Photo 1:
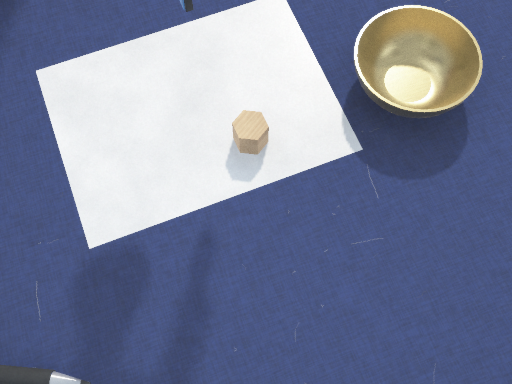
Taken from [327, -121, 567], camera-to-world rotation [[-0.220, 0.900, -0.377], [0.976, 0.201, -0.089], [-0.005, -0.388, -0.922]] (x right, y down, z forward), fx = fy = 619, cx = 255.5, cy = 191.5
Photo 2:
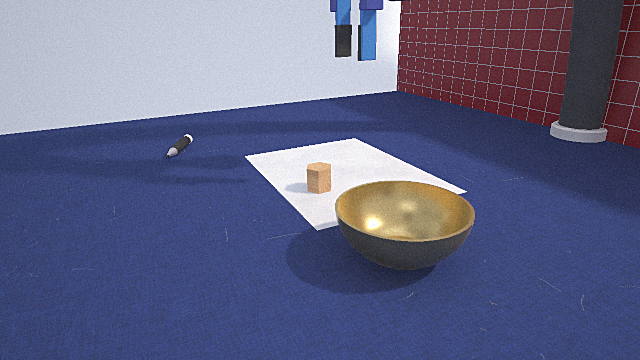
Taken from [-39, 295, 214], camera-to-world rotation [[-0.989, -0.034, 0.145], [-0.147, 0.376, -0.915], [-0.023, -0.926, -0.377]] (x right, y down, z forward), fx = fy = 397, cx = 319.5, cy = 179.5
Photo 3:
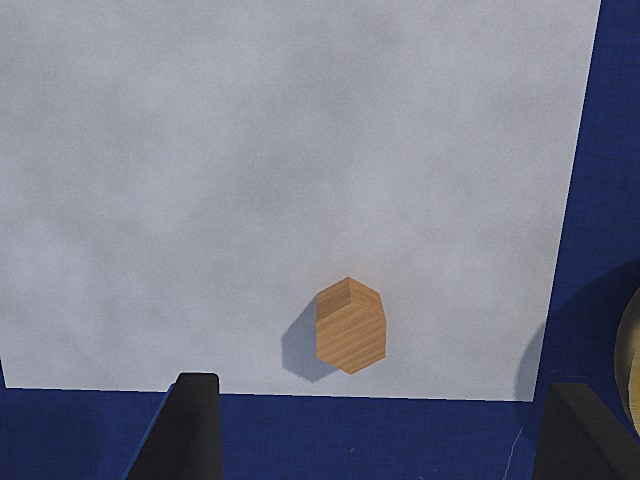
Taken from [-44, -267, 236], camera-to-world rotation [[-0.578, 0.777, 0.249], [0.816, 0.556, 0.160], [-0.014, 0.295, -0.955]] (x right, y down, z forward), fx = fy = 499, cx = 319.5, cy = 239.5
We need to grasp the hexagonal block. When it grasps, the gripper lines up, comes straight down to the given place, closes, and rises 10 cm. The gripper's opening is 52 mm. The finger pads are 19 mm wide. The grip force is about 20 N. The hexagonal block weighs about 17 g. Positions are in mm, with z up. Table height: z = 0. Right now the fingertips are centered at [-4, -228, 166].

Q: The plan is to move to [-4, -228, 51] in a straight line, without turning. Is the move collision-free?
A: Yes
